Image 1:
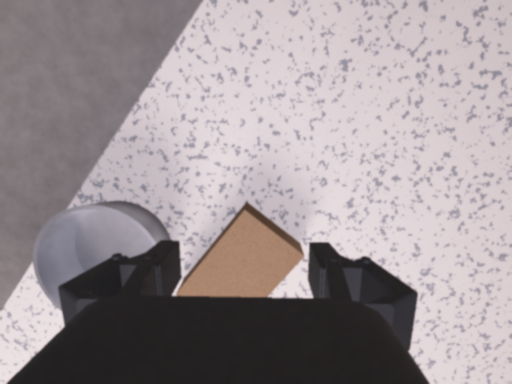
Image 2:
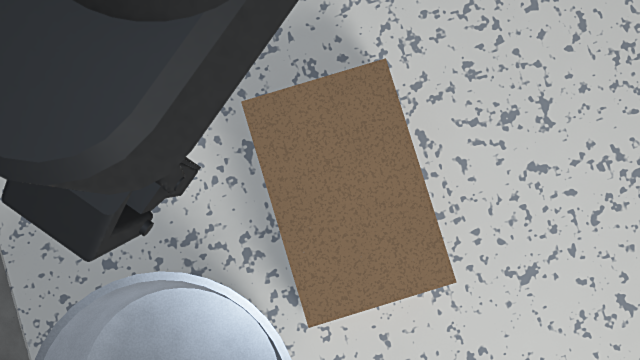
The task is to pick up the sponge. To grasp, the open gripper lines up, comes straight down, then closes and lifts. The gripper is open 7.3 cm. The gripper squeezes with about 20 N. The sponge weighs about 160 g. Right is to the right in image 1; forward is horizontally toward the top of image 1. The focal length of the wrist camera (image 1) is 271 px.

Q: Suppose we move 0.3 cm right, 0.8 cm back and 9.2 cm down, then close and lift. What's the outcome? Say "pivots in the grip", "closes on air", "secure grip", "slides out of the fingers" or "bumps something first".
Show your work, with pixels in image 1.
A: Open fingertips: (214, 221) and (294, 221)
Their height above the table: 1.6 cm
Way in: clear.
The fingers overlap it by 1.3 cm from their tips.
They meet a corner or a slope.
That's too steep for friction to hold.
Answer: slides out of the fingers
